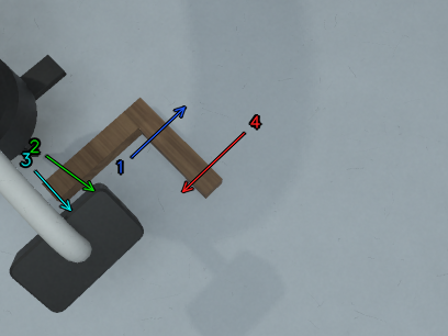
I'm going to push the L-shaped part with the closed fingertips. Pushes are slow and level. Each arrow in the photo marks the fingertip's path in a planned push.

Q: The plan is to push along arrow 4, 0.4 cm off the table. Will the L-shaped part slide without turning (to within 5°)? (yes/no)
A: no
